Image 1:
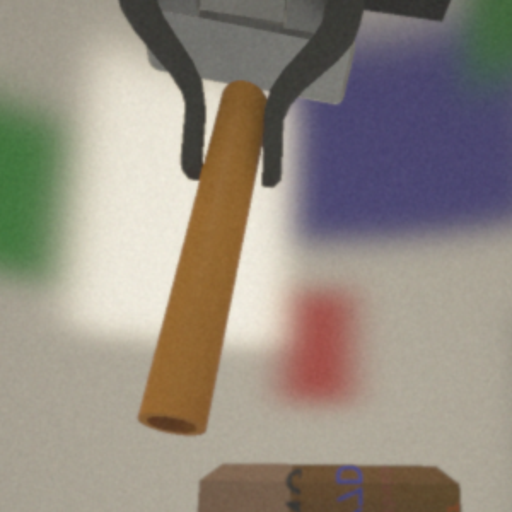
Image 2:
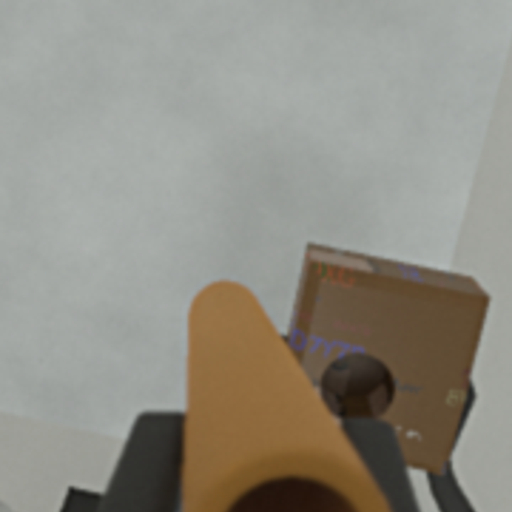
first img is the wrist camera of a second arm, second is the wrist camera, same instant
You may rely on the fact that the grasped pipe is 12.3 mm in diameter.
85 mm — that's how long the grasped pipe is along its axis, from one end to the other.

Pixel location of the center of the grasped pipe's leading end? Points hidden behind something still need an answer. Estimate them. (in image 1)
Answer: [172, 425]

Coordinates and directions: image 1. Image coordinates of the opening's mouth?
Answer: [307, 469]

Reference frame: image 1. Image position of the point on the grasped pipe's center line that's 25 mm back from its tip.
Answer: [199, 307]

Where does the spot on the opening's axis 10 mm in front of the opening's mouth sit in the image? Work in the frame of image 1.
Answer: [308, 404]

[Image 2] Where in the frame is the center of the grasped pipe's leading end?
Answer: [225, 317]

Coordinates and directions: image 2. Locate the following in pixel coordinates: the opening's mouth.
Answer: [357, 388]

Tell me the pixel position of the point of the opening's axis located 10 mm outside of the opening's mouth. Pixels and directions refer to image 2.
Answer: [363, 413]

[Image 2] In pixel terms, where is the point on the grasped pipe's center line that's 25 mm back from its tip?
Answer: [233, 347]

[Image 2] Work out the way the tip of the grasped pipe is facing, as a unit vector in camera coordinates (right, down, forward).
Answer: [-0.05, 0.03, 1.00]

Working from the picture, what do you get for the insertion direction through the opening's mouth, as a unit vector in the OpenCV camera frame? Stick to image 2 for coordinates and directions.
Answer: [0.07, -0.13, 0.99]

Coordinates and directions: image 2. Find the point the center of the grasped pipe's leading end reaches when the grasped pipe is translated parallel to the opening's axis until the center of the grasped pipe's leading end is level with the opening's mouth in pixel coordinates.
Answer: [228, 303]

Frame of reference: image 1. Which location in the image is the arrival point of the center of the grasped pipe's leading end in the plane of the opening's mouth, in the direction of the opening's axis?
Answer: [168, 470]

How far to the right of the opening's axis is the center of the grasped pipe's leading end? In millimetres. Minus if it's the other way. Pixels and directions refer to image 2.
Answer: -21.8

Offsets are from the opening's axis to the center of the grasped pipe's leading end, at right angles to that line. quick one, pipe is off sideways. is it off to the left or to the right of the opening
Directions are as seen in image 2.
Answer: to the left

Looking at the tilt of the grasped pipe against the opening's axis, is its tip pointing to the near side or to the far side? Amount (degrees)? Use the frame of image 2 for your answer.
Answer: 9° to the far side

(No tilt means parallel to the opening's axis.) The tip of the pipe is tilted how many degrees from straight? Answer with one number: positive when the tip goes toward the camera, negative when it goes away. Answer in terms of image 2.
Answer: -9°

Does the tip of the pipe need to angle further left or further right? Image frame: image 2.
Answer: Further right

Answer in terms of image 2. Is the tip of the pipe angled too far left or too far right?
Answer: Too far left

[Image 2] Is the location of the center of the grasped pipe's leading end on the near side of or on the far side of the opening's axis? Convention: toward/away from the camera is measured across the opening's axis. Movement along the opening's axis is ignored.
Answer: Near side

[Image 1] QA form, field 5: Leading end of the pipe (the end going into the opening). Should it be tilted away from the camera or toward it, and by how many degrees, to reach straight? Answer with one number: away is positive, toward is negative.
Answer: 9°
